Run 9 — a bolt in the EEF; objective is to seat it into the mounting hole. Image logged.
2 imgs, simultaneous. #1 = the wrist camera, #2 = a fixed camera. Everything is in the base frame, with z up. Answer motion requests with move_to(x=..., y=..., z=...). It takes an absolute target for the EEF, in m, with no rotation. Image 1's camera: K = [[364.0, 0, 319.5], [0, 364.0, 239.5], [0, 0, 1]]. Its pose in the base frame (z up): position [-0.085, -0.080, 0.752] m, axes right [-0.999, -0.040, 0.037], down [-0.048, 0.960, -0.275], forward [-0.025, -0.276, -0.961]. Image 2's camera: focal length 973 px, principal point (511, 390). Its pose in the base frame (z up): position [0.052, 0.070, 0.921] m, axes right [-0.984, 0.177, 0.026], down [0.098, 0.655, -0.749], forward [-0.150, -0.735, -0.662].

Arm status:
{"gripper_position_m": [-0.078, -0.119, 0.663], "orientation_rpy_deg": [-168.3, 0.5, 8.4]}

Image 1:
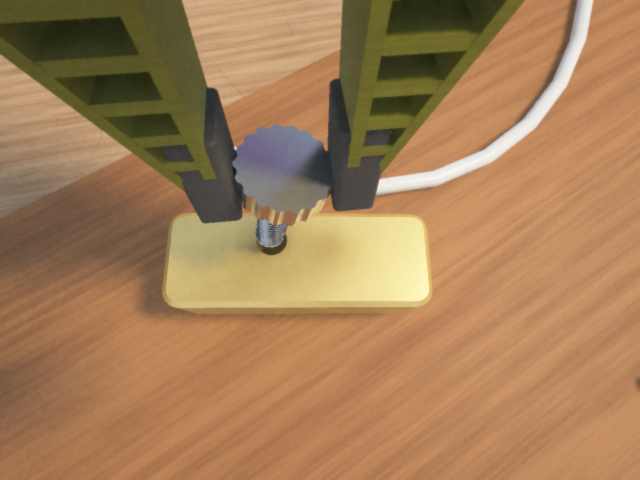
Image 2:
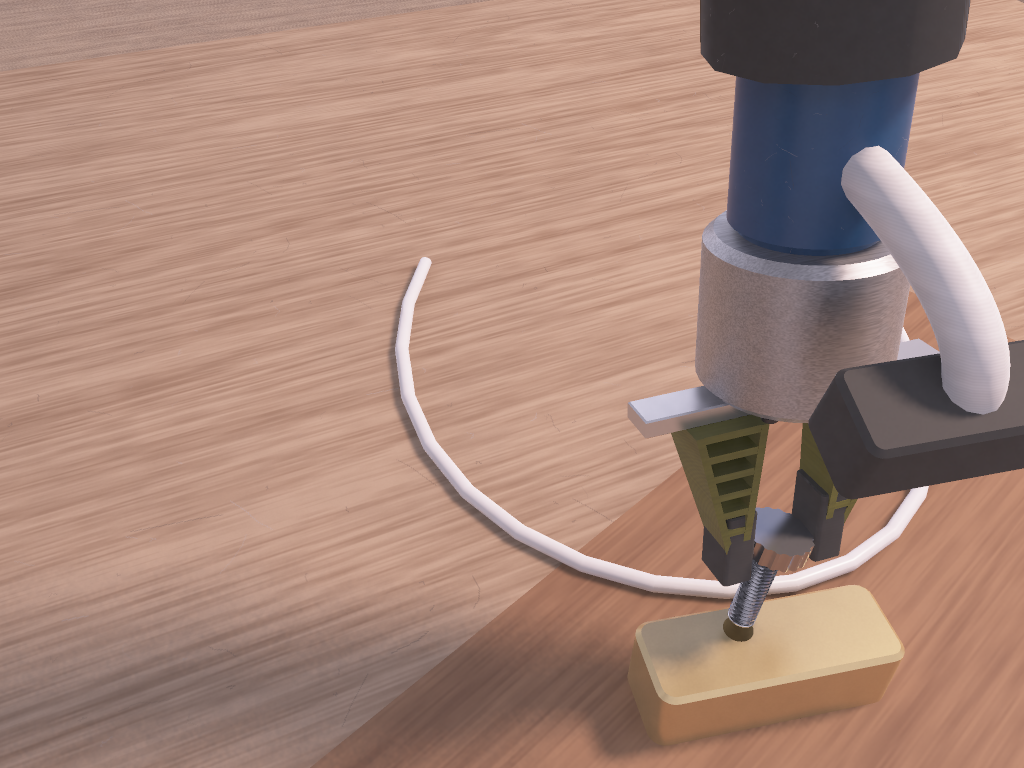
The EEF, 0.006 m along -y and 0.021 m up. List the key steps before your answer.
Now at [-0.078, -0.119, 0.663]
Move by [0.000, -0.006, 0.021]
x: -0.078 + 0.000 = -0.078
y: -0.119 - 0.006 = -0.125
z: 0.663 + 0.021 = 0.684
=> move_to(x=-0.078, y=-0.125, z=0.684)
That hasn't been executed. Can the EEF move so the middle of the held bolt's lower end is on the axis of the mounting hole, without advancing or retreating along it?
move_to(x=-0.078, y=-0.119, z=0.663)
